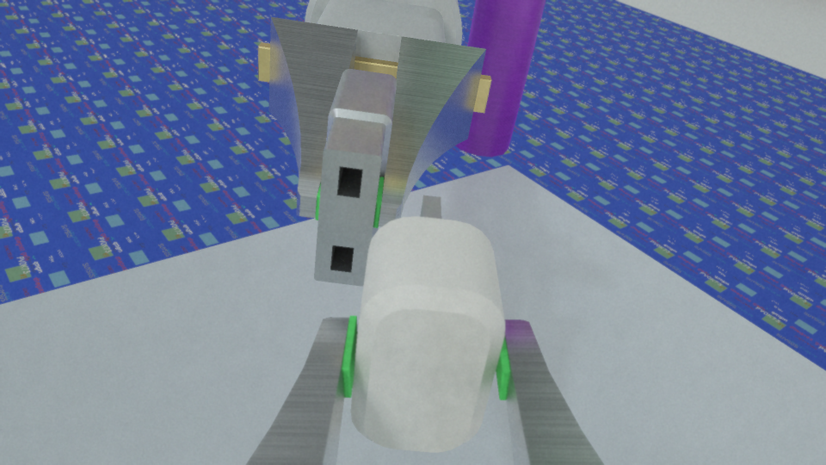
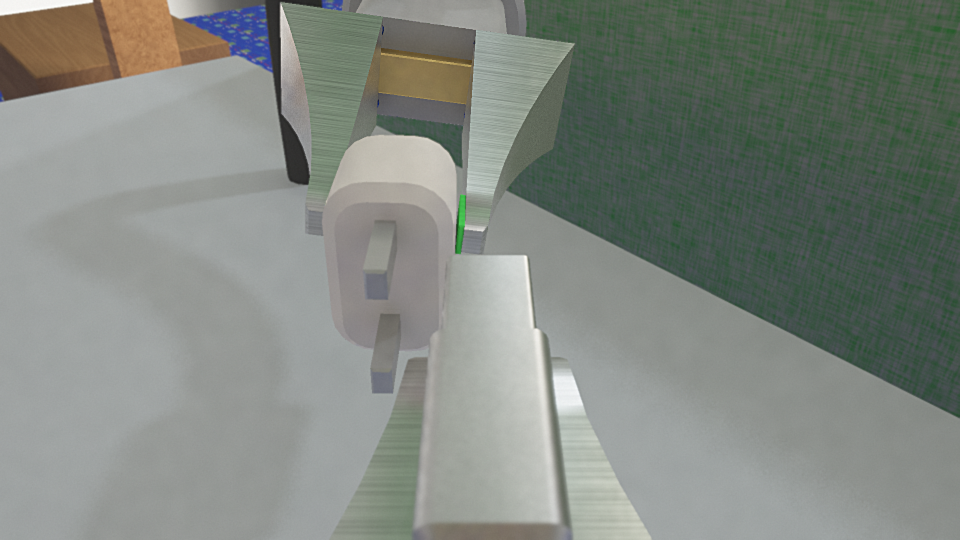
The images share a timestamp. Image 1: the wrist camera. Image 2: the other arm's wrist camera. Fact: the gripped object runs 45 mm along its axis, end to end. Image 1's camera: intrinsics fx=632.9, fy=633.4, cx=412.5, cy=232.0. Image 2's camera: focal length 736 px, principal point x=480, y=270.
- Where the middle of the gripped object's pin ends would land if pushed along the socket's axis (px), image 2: x=375, y=352
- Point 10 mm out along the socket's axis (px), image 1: x=341, y=245
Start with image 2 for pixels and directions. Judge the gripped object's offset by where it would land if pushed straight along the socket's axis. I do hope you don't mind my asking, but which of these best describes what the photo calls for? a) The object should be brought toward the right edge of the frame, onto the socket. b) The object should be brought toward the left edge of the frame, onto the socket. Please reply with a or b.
a
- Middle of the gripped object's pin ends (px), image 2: x=378, y=336
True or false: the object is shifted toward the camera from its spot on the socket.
False
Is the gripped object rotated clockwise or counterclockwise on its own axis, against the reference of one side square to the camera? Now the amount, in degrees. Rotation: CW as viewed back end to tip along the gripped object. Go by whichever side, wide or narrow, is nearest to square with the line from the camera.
Clockwise, 10.8°
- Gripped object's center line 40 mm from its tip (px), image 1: x=424, y=365
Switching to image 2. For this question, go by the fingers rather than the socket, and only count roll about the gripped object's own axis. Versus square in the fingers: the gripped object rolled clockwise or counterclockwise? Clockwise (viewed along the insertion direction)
Clockwise
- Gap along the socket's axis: 4.3 mm
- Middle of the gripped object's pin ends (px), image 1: x=424, y=246
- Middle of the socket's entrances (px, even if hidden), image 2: x=487, y=347
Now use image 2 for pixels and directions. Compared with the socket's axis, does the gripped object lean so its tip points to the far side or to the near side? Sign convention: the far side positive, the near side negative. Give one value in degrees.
0.0
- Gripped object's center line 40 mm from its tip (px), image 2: x=399, y=225
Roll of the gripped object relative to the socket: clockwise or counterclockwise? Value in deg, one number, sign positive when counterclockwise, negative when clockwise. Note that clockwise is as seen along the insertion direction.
1.5
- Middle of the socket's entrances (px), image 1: x=345, y=222
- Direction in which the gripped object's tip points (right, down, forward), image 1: [0.02, -0.54, 0.84]
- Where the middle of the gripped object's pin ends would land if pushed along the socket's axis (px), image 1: x=424, y=236
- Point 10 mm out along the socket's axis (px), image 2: x=486, y=312
